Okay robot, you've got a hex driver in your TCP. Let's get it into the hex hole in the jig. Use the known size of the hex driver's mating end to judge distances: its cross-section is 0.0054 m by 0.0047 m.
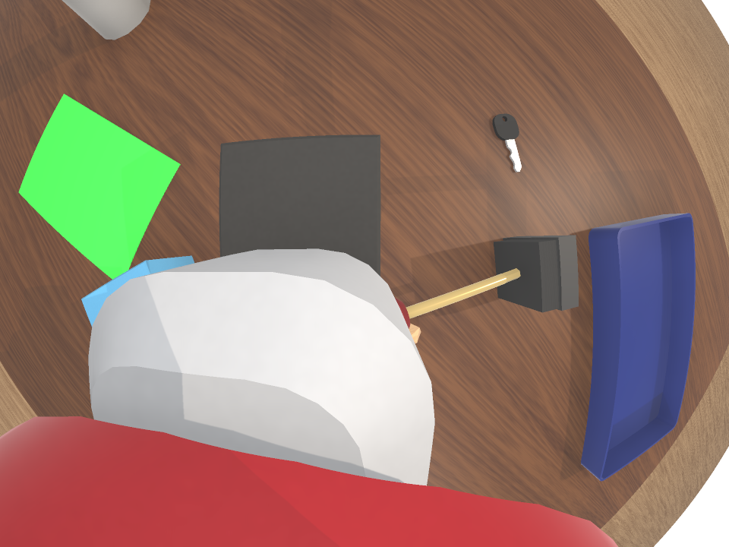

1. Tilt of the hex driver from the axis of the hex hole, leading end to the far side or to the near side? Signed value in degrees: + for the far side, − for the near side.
+5
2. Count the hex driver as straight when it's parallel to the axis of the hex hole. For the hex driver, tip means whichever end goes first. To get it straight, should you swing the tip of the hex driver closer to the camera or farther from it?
closer
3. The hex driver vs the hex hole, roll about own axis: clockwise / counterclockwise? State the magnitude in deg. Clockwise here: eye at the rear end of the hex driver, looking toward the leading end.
Unclear from this view: somewhere between 24° clockwise and 21° counterclockwise. I'd look again from closer, or from another side.
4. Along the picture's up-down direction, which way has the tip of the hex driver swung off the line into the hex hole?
Upward
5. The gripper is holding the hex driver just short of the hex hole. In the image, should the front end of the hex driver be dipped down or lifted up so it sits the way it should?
down
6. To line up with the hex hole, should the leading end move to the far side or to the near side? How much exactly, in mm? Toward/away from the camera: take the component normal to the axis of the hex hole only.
Far side, 5.5 mm
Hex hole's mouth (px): [517, 274]
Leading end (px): [517, 272]
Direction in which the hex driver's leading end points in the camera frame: [0.94, -0.28, 0.19]
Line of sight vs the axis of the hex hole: 58°
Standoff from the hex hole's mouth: 2.8 mm
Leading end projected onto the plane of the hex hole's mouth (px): [522, 272]
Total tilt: 10°
